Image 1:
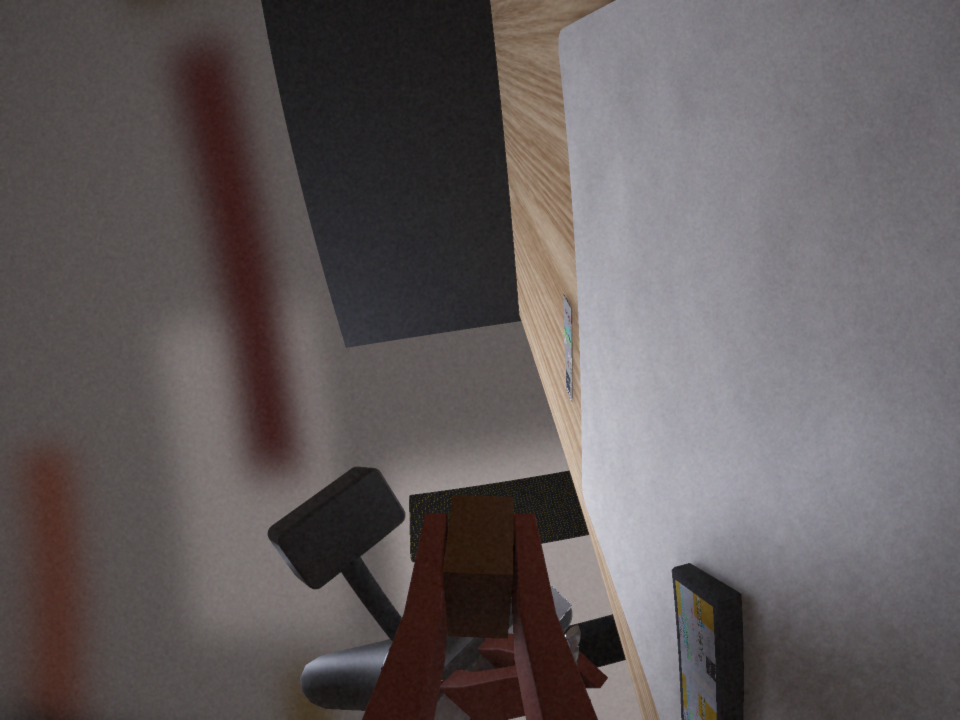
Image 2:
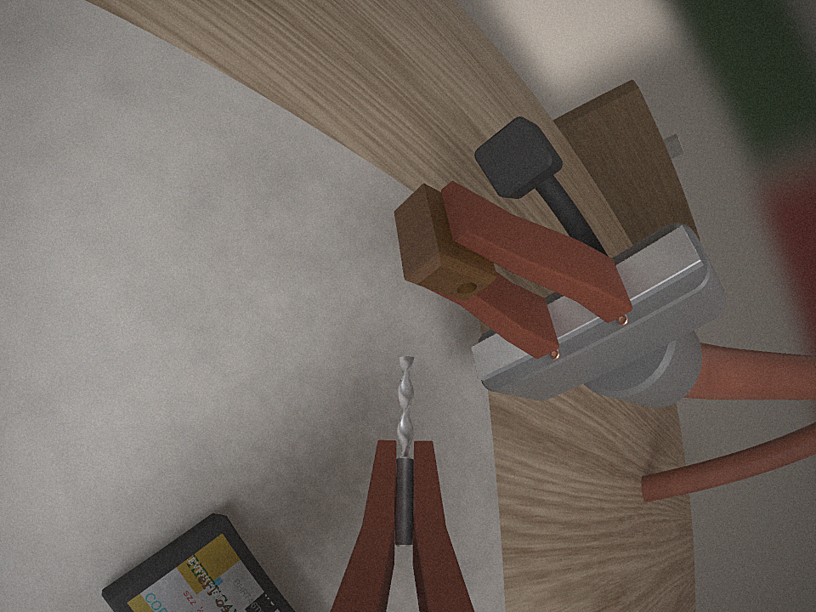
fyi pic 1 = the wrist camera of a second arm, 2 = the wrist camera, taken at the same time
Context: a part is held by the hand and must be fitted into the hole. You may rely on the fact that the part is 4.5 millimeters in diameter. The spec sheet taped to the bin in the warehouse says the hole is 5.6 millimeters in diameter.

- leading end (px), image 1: (572, 631)
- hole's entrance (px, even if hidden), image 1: (477, 618)
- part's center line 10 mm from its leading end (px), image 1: (571, 646)
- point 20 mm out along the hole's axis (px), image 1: (477, 657)
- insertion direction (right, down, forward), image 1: [0.00, -0.88, -0.47]
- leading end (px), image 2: (406, 357)
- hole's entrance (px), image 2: (466, 288)
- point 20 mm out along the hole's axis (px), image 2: (482, 354)
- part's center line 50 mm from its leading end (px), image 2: (403, 533)
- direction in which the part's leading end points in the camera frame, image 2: [0.01, -0.87, 0.49]
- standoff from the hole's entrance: 10.8 mm
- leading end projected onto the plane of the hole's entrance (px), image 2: (401, 325)
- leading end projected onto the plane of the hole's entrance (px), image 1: (578, 608)
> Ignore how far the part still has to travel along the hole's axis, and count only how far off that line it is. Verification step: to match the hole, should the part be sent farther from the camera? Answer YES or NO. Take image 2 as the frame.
NO
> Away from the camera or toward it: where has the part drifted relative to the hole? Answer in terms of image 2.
Away from it
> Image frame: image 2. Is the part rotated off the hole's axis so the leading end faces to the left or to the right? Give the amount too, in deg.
right, 8.5°
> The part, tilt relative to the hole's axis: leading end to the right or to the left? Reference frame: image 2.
right
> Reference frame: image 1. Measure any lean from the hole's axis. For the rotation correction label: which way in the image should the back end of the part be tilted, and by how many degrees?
Left, 5.7°
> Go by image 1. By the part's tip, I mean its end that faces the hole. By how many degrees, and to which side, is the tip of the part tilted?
5.7° to the left
